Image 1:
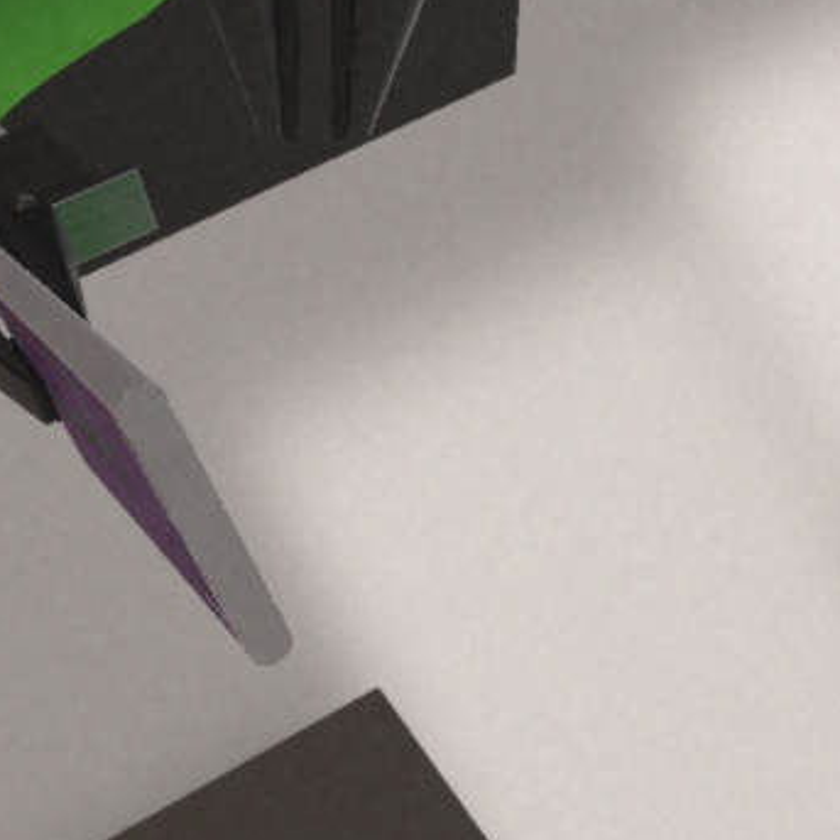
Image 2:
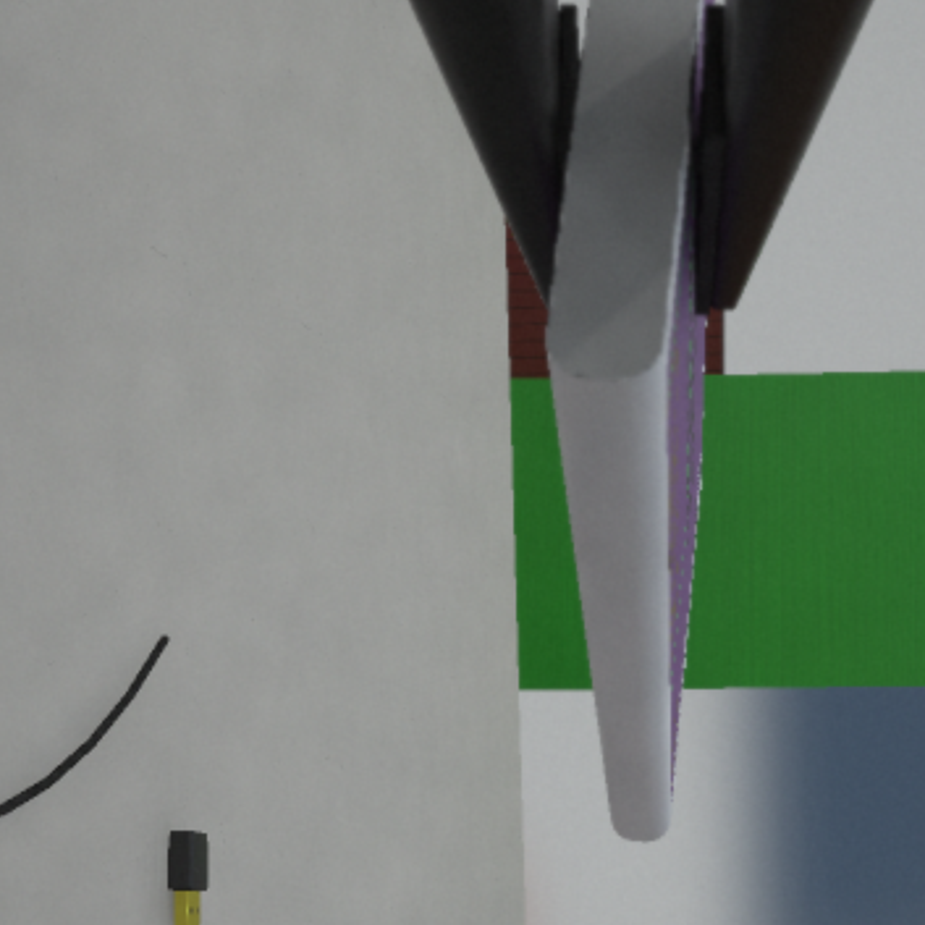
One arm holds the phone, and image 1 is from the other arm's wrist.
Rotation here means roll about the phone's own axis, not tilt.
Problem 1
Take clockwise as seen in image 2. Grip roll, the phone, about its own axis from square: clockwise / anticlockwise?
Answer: Clockwise
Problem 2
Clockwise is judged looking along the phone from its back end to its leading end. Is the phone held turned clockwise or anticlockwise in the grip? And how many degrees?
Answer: Clockwise, 5°
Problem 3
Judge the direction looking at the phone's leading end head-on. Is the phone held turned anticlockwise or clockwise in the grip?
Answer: Anticlockwise
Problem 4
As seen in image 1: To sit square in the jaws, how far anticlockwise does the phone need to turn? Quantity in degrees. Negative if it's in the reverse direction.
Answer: -5
